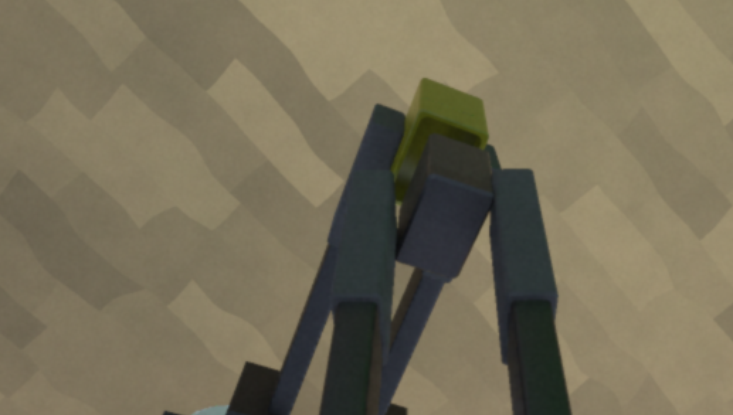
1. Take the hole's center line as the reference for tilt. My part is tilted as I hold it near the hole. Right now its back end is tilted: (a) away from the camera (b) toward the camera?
a

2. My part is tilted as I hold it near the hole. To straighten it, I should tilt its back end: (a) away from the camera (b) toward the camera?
b

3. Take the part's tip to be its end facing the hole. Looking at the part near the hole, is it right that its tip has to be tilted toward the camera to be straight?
No

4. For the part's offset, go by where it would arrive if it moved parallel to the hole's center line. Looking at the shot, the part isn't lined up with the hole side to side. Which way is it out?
Right

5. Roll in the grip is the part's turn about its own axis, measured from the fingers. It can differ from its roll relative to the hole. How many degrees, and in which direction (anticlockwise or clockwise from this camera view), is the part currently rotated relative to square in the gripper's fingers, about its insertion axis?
21°, clockwise

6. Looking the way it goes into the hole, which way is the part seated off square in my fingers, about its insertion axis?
Clockwise
